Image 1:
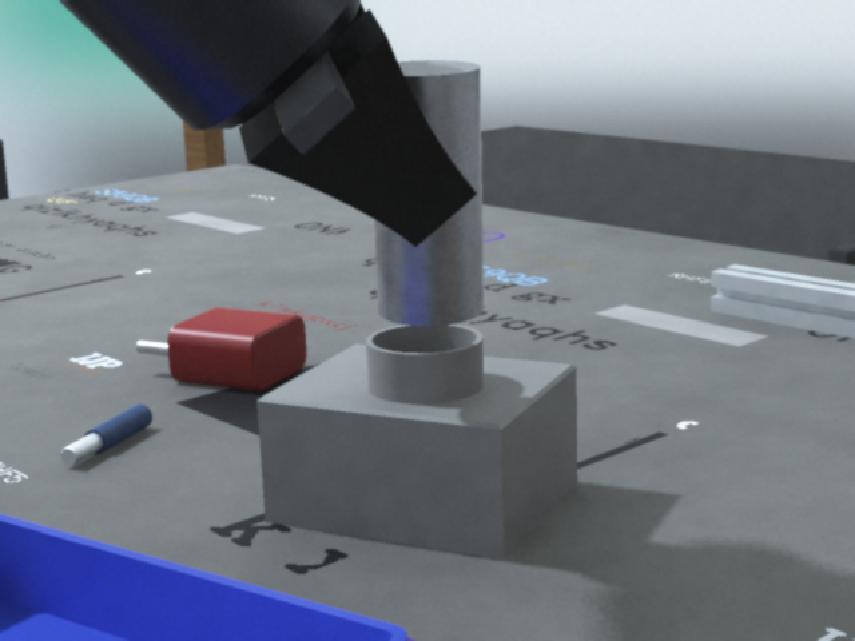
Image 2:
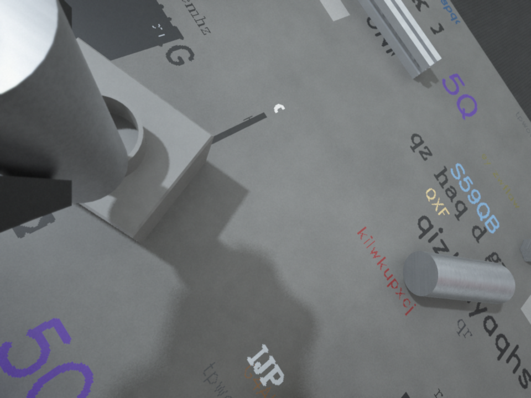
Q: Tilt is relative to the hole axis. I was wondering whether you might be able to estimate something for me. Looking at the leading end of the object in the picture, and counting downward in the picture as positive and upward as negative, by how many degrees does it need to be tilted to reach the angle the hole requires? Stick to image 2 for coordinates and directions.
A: +3°

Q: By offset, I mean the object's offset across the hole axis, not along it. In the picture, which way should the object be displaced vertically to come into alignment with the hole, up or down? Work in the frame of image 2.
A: Up

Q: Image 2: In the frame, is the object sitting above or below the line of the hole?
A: Below
